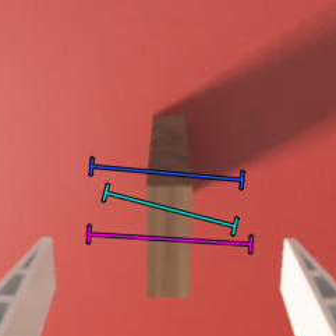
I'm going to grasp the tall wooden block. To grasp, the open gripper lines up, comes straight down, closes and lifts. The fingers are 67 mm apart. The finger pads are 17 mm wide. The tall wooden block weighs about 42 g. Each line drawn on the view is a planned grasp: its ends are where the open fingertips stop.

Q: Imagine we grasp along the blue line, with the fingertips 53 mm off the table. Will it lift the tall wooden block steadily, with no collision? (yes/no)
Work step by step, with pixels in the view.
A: Open fingertips: (91, 166) and (242, 180)
Way in: clear.
The fingers overlap it by 23 mm from their tips.
Width at the pads: 19 mm
Once gripped, the pads press on it head-on.
Weight: about 42 g
Center of mass: (168, 192), 20 mm horizontally from the middle of where it's gripped
The pads can hold that.
Answer: yes
